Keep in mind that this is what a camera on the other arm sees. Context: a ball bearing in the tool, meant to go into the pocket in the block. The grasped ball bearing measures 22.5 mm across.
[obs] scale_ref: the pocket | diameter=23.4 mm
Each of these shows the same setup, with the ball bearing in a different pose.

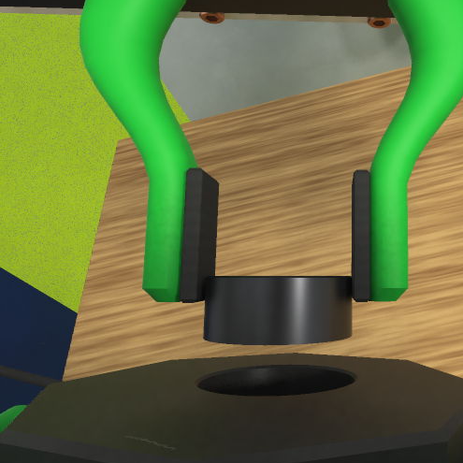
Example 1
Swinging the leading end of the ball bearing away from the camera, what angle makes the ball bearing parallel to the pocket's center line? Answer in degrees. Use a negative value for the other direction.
0
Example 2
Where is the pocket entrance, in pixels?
x=278, y=378

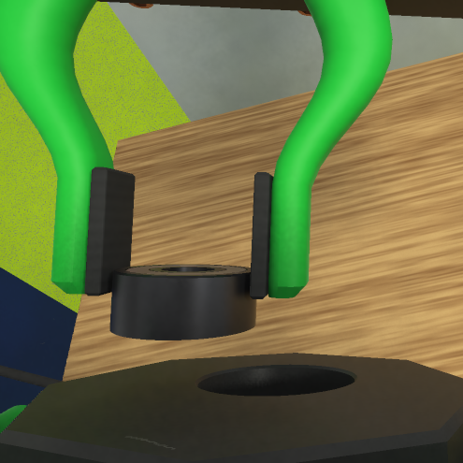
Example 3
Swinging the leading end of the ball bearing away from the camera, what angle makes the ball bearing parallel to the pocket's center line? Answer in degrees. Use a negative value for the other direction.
-6
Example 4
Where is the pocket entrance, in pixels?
x=278, y=378

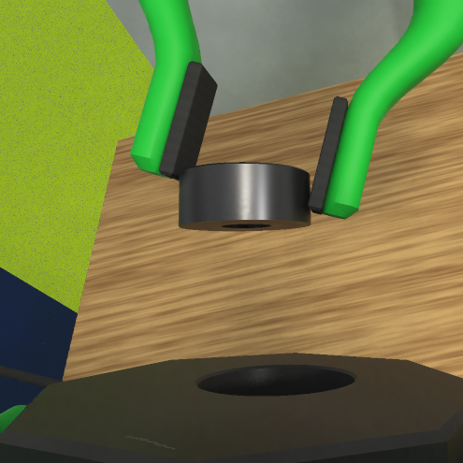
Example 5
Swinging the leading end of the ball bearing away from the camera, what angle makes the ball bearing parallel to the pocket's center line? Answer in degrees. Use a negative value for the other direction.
0
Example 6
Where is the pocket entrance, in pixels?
x=278, y=378

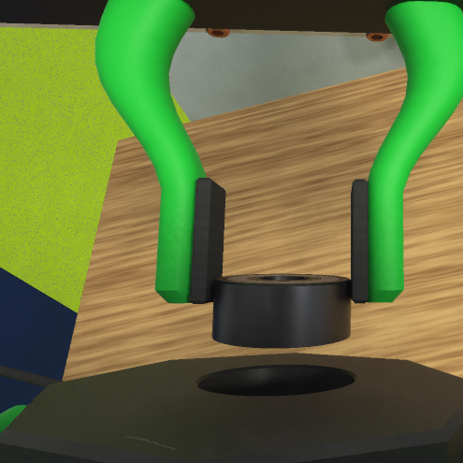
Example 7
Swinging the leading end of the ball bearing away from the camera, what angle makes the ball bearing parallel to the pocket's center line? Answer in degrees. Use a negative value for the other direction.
-4
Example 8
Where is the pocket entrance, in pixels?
x=278, y=378

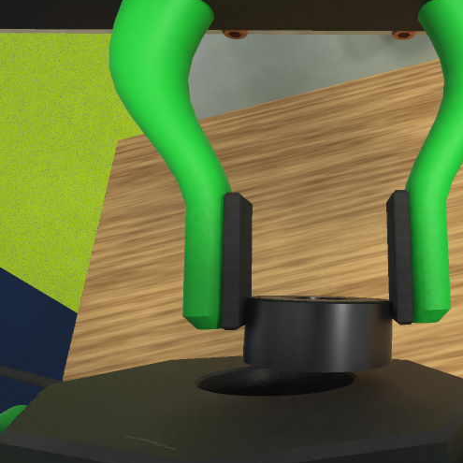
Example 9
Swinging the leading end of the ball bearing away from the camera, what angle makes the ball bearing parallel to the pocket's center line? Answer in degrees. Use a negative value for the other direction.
0
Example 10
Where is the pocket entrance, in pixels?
x=278, y=378

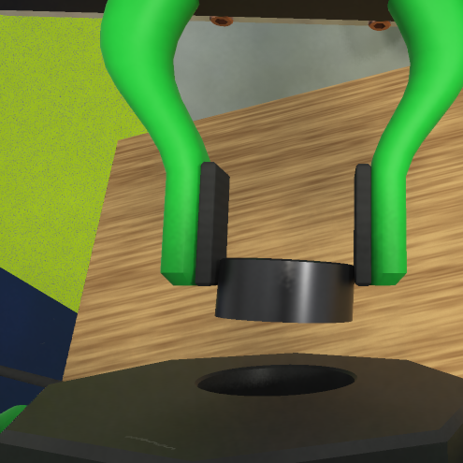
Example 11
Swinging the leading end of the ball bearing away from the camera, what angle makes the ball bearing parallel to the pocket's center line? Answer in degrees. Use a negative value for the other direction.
1
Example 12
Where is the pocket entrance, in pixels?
x=278, y=378

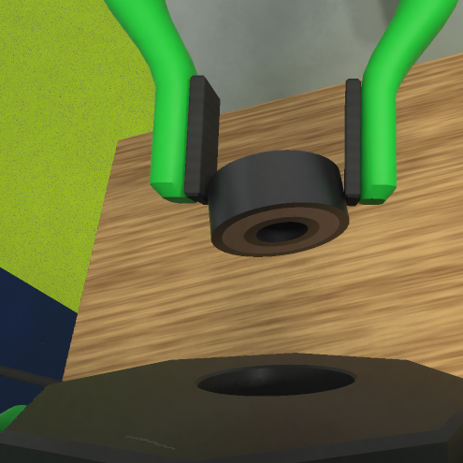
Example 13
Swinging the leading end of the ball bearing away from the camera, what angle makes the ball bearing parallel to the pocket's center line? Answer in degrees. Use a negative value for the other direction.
17
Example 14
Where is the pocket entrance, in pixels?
x=278, y=378

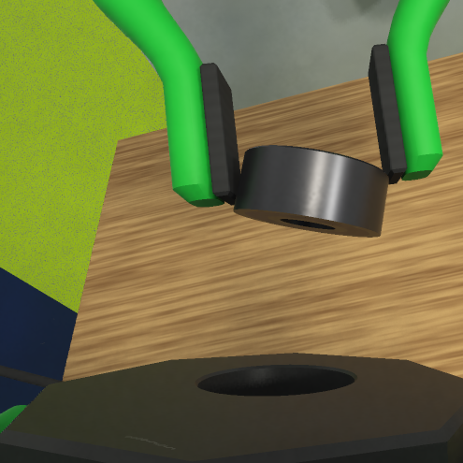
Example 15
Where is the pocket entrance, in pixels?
x=278, y=378
